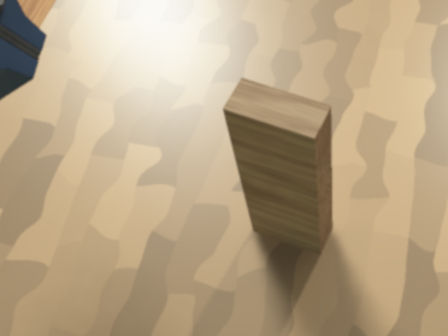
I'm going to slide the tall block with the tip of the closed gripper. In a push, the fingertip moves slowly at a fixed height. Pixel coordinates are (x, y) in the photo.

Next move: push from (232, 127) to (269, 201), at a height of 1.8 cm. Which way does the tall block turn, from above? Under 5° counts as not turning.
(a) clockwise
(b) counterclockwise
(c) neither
b
